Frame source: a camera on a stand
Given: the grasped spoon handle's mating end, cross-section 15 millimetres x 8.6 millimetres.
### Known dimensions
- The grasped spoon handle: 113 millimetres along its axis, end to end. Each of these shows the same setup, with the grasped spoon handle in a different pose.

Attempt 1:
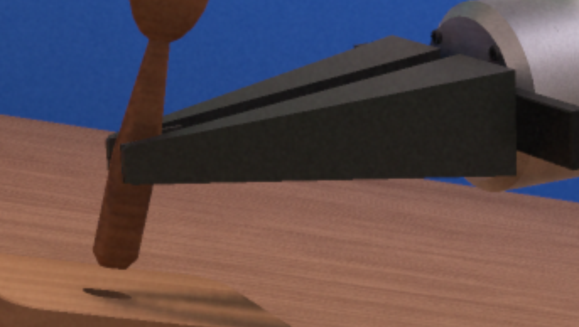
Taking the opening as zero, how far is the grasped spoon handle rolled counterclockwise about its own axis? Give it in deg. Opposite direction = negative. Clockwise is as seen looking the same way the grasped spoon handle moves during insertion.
0
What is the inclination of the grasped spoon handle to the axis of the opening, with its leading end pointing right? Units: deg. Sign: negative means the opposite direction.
0
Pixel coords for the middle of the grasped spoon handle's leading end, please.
[112, 266]

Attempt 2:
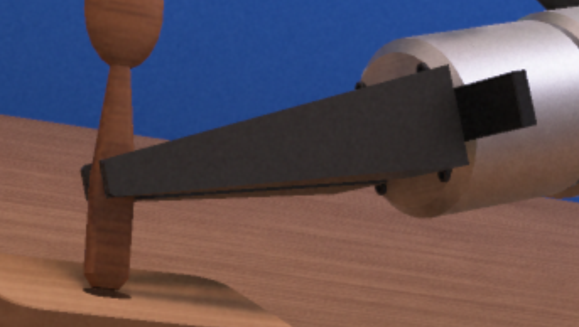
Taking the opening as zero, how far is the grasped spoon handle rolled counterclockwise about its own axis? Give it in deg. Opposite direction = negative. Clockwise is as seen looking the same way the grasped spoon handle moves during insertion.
-1
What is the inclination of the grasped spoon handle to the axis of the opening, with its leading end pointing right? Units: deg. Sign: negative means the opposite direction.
8
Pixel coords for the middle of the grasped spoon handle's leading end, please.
[105, 288]

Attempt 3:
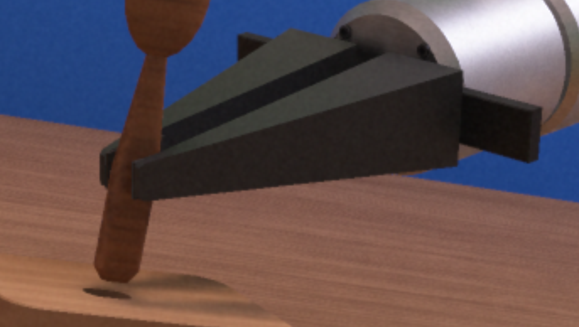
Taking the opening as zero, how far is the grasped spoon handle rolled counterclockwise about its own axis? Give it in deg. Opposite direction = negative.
-3
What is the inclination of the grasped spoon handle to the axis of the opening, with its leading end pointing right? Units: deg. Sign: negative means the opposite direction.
1
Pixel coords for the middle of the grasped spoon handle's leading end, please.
[113, 280]

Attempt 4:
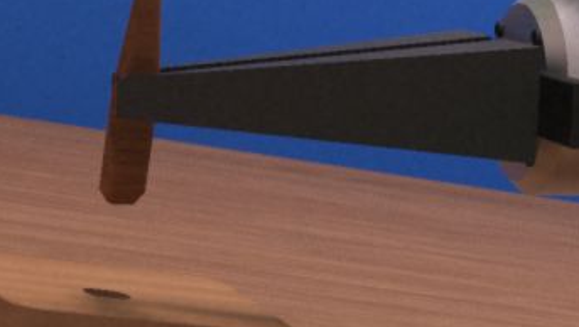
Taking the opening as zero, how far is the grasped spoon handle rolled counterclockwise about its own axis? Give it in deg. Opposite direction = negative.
3
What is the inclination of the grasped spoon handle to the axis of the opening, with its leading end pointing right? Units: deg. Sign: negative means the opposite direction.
4
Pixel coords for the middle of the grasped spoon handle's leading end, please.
[120, 202]

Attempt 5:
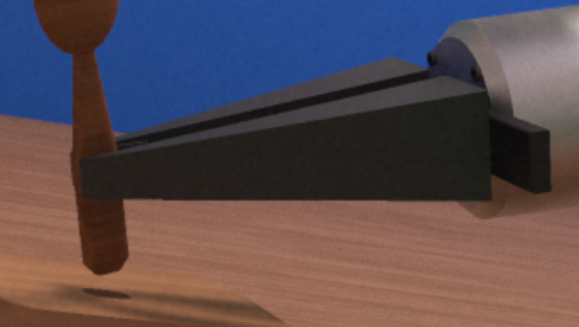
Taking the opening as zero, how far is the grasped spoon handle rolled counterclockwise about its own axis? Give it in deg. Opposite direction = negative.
2
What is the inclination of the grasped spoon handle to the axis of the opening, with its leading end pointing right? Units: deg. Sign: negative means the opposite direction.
16
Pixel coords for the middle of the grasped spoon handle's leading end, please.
[107, 270]

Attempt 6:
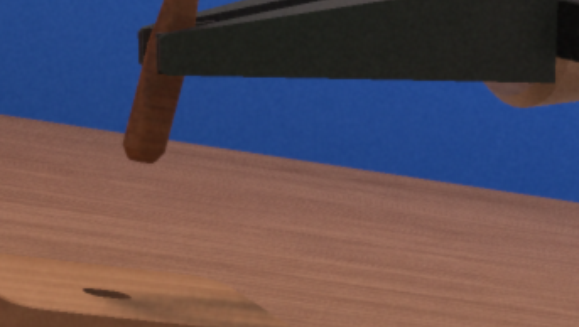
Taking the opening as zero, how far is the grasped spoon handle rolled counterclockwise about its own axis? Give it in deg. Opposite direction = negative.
18
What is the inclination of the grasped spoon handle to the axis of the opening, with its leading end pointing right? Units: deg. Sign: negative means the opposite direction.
-3
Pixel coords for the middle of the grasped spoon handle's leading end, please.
[140, 161]

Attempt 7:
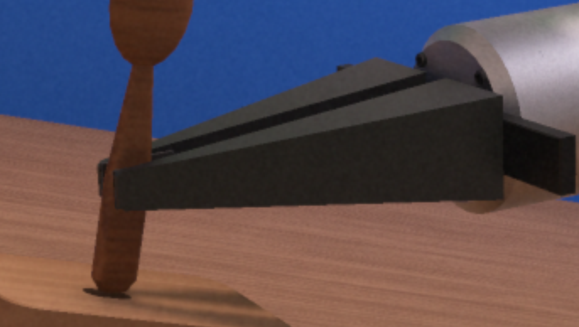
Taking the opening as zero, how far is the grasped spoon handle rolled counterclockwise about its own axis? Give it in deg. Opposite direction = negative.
2
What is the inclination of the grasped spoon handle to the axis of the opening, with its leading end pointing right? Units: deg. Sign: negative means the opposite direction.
4
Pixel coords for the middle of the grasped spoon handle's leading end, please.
[112, 290]

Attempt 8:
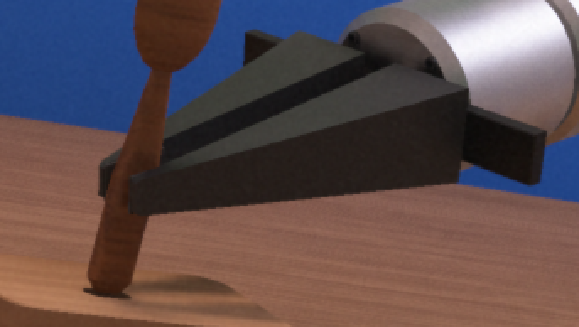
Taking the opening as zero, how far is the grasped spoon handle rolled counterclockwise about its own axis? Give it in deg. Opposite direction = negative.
2
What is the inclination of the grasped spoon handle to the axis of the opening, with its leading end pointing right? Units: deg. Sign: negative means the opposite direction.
-2
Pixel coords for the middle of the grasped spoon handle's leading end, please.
[105, 290]
